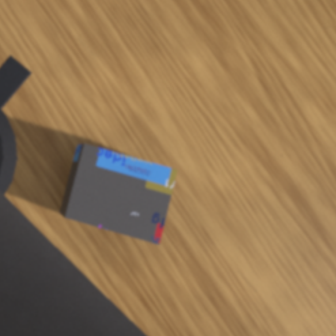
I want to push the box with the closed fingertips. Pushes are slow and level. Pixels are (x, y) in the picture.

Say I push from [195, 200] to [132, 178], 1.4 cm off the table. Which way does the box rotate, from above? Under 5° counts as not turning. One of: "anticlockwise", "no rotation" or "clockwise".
anticlockwise
